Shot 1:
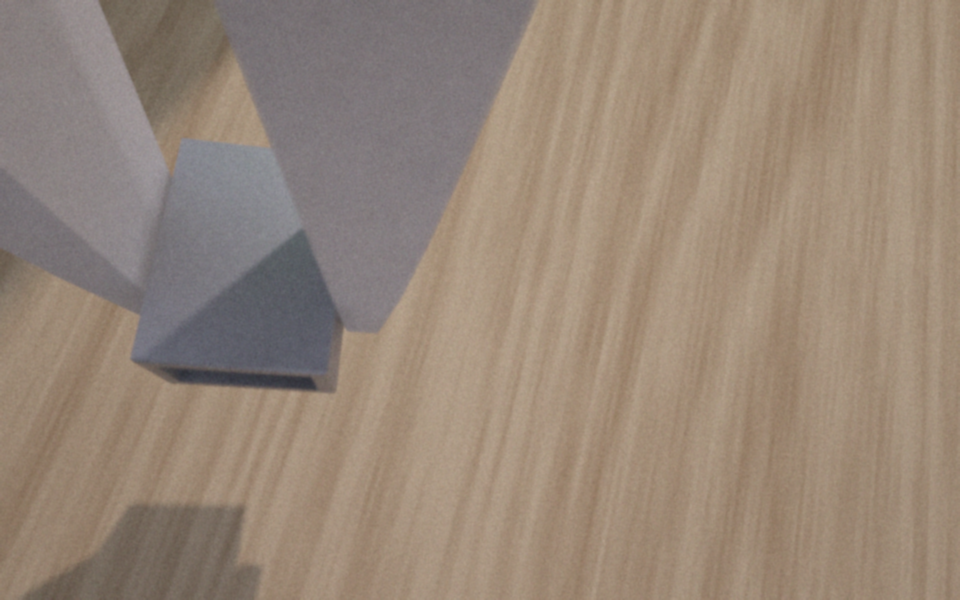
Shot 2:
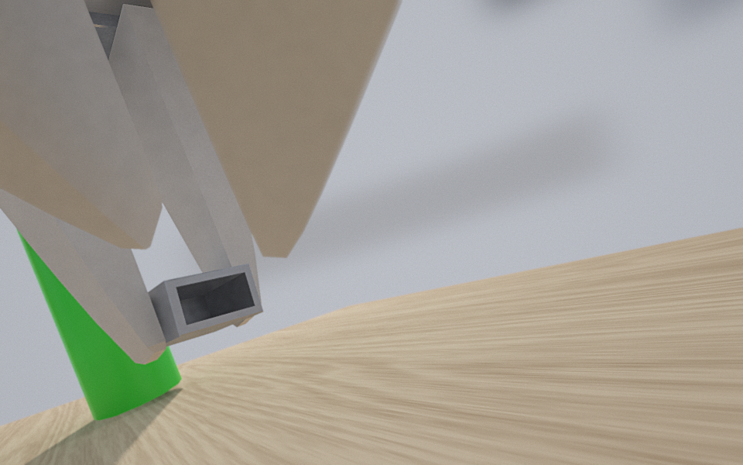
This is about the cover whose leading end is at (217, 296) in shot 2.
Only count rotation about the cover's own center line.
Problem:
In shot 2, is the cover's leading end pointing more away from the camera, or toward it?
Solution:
Toward
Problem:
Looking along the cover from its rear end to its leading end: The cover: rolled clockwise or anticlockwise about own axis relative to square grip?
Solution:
Anticlockwise
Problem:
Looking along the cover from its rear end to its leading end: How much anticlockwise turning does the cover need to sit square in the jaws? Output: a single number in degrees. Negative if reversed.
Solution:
-4
